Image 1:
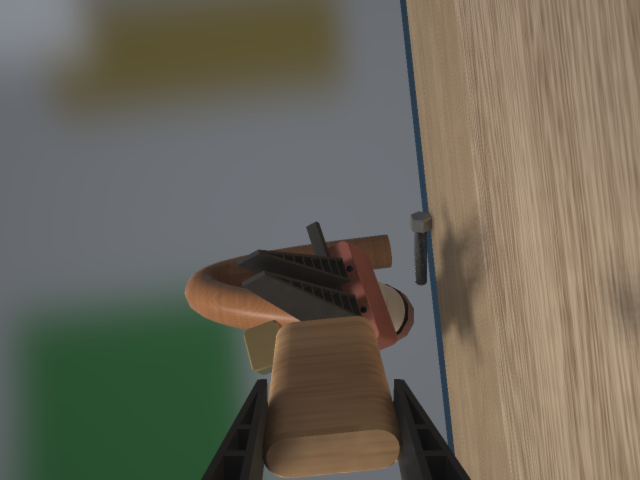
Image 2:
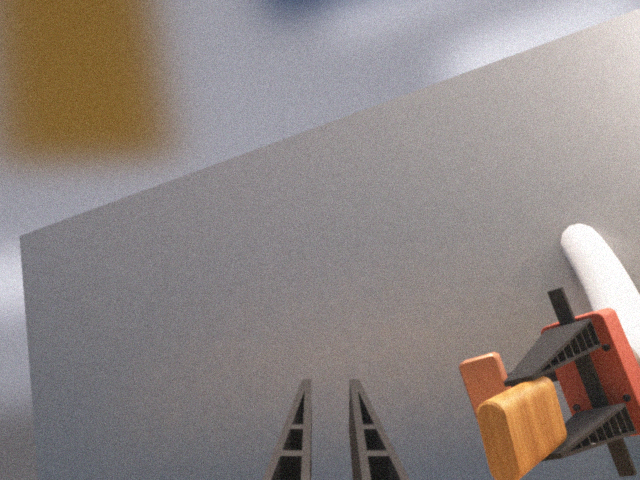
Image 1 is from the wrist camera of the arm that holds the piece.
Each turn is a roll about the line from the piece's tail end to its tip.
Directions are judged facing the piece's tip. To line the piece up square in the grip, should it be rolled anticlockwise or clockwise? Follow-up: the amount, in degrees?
Anticlockwise, 6 degrees
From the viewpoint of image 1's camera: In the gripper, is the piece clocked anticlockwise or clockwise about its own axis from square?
Anticlockwise
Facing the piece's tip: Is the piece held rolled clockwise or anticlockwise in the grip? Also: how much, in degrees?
Clockwise, 6 degrees
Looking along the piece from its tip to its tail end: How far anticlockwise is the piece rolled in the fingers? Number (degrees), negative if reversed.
-6
